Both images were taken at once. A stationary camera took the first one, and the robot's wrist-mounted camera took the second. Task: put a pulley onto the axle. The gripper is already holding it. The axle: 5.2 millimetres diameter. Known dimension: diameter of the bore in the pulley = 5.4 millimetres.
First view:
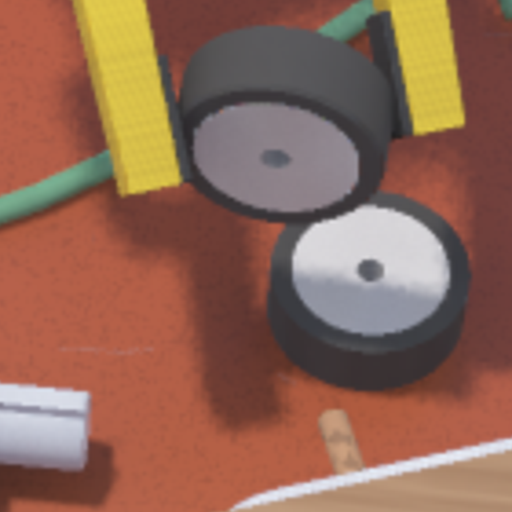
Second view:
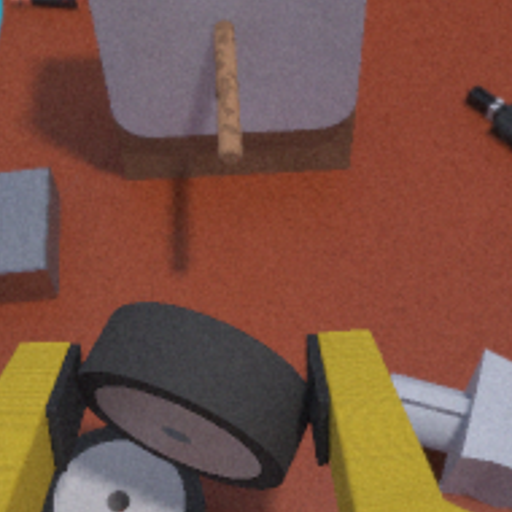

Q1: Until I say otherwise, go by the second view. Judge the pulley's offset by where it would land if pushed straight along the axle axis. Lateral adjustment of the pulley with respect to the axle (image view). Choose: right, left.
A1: Right
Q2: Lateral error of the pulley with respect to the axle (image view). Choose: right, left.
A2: Left
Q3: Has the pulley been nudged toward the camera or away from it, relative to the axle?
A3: Toward it
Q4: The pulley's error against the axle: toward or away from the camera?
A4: Toward
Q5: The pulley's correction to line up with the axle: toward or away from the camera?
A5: Away
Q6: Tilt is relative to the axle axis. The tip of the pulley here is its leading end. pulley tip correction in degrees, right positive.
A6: -25
